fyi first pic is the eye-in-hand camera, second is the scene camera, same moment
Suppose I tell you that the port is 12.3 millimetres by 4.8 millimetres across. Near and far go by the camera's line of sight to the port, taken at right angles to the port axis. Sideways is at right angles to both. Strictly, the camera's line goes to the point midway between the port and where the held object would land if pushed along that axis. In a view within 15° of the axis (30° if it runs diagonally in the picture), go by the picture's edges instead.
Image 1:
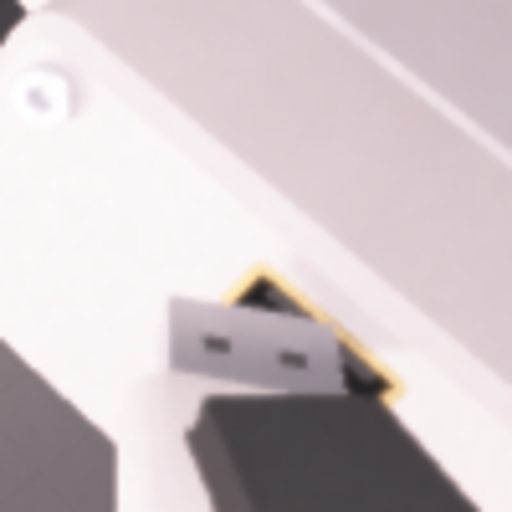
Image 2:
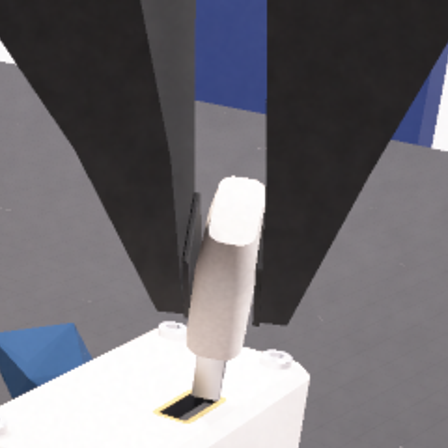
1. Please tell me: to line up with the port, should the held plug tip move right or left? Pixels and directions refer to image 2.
left

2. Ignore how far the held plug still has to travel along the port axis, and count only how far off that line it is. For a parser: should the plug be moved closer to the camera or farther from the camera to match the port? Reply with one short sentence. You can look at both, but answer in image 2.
It should be moved closer to the camera.

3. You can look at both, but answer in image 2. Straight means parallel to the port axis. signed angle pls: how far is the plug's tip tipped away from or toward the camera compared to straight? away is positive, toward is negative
+27°

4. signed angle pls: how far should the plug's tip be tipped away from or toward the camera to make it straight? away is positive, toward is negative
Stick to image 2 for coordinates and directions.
-27°

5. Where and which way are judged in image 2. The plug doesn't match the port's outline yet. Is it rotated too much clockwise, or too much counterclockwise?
It's rotated too much counterclockwise.

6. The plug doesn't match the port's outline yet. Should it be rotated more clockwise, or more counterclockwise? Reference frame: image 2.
It should be rotated more clockwise.

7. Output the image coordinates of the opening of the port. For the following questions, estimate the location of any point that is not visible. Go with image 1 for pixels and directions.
[310, 344]

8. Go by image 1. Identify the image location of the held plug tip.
[243, 330]

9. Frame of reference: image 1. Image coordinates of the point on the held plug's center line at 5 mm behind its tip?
[247, 370]

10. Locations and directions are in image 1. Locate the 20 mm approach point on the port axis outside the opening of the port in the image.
[189, 478]

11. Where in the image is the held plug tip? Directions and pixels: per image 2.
[211, 370]

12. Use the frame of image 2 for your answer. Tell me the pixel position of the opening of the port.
[190, 405]

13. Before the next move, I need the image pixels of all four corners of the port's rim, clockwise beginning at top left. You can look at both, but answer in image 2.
[157, 412], [194, 390], [221, 399], [185, 421]

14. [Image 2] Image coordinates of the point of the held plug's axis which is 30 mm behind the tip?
[234, 229]

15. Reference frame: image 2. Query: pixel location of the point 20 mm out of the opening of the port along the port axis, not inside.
[206, 283]

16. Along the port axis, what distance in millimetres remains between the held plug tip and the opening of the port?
5 mm

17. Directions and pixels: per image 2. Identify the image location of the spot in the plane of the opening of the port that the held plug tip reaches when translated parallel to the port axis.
[207, 399]

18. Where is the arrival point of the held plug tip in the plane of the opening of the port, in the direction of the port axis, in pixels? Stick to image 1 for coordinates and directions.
[271, 300]

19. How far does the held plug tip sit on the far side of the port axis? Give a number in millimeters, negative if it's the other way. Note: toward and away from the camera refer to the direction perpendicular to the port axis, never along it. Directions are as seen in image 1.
-1

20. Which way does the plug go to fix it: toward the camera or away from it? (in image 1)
Away from the camera, 1 mm.
